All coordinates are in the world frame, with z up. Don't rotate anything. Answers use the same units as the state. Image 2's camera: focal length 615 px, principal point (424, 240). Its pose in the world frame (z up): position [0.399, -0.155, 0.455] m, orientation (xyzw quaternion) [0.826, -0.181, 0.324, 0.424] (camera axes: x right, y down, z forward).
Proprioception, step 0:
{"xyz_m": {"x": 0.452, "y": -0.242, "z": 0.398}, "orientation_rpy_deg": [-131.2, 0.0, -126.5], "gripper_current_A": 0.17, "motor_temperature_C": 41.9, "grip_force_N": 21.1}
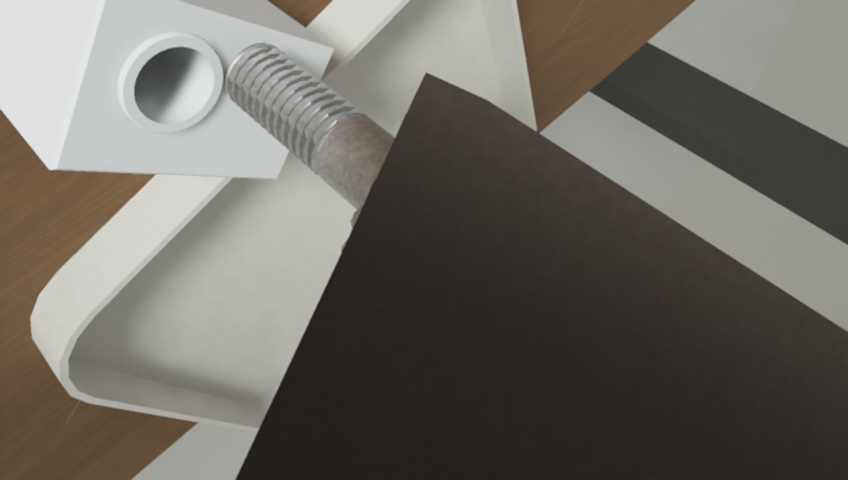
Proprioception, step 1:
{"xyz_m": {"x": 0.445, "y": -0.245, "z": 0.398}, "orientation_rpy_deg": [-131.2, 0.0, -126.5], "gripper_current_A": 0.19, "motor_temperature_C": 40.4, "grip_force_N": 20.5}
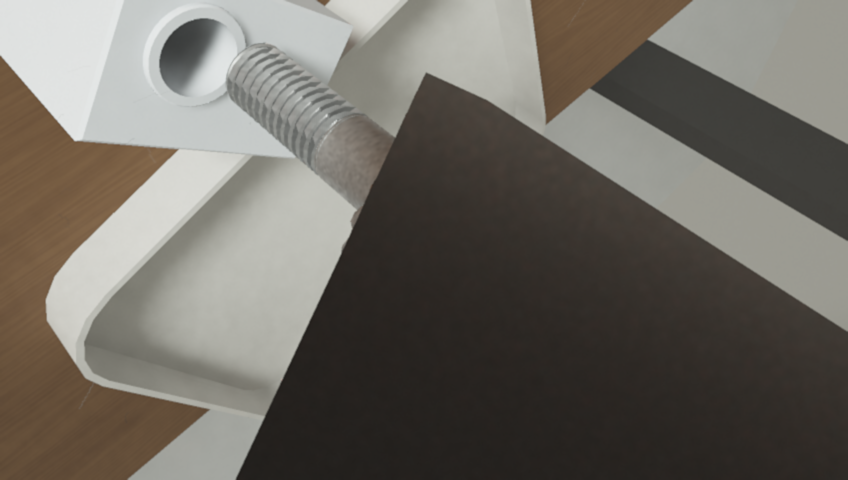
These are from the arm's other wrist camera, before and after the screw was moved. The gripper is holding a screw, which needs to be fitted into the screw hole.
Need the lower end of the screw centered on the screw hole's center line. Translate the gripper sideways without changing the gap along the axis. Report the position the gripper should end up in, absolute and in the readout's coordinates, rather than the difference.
{"x": 0.436, "y": -0.237, "z": 0.398}

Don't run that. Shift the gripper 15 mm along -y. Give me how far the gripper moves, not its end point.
{"x": 0.000, "y": -0.015, "z": 0.000}

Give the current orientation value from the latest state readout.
[-131.2, 0.0, -126.5]
